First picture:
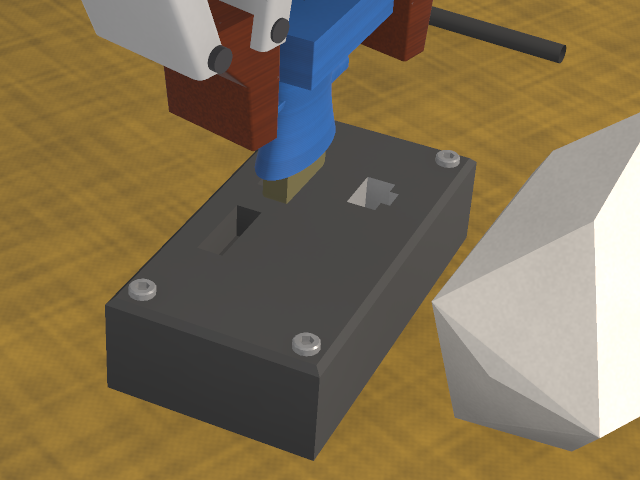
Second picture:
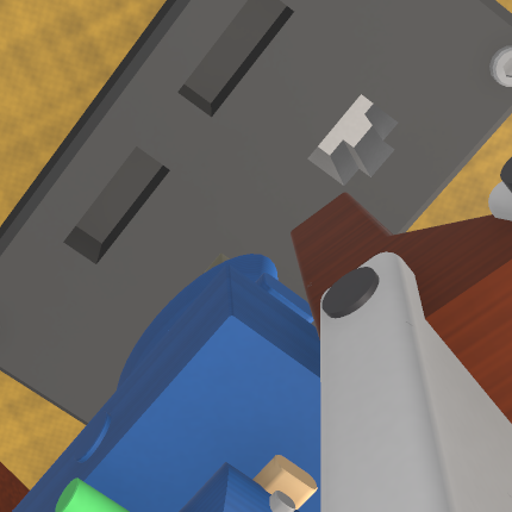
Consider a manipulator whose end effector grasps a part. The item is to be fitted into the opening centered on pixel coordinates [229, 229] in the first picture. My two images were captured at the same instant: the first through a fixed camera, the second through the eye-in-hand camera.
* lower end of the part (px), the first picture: [294, 180]
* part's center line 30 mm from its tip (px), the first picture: [301, 51]
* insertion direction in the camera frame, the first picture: [-0.06, 0.82, 0.57]
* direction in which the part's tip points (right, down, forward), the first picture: [-0.06, 0.82, 0.57]
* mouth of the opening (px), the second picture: [115, 206]
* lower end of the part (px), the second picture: [194, 312]
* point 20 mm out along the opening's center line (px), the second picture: [102, 262]
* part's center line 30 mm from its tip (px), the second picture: [194, 450]
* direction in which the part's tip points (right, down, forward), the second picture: [0.02, -0.31, 0.95]
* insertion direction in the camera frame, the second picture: [0.02, -0.31, 0.95]
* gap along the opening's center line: 16.9 mm
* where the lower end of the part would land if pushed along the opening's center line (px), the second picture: [195, 259]
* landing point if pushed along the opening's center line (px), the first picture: [290, 247]
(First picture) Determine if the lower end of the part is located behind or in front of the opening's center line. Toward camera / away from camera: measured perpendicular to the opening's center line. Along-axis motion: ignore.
in front
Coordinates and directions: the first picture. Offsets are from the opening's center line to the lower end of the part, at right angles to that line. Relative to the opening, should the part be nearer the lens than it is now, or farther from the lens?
Farther
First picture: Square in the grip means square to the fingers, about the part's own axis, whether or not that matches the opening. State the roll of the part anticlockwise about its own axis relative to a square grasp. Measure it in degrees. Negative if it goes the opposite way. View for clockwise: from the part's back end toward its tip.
+12.6
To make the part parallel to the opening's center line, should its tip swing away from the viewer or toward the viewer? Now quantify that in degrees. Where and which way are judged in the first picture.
away, 0.1°
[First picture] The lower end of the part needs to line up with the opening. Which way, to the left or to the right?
left
